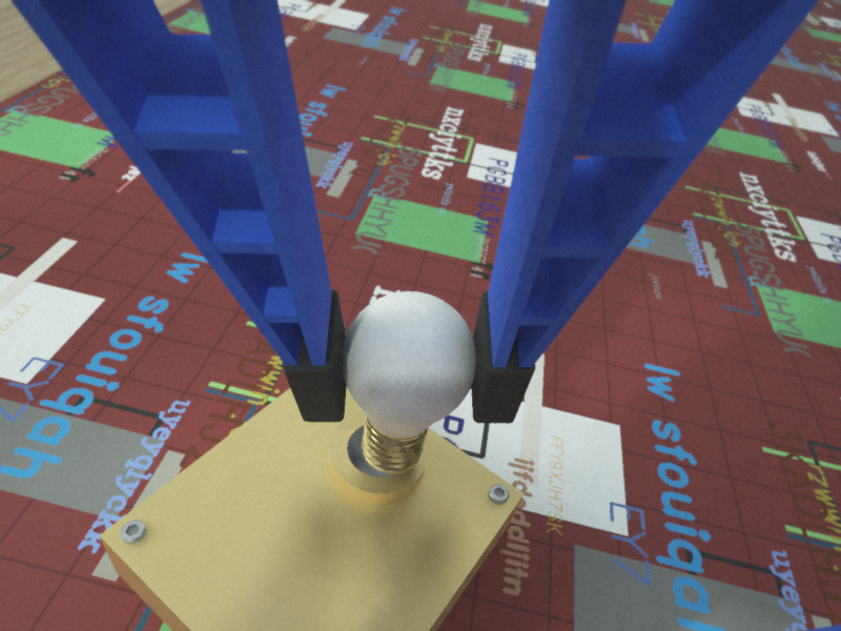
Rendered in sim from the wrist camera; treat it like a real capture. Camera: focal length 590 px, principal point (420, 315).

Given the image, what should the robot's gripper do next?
Move the held bulb 3.4 mm left and 1.8 mm farther from the camera. Then slide it straight in.
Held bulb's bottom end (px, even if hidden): (391, 448)
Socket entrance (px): (379, 448)
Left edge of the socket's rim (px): (347, 443)
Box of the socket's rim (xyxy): [347, 422, 410, 477]
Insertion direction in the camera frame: [-0.15, 0.72, 0.67]
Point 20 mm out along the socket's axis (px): (386, 404)
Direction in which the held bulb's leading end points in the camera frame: [-0.15, 0.72, 0.67]
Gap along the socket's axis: 3.8 mm
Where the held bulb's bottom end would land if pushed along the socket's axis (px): (390, 456)
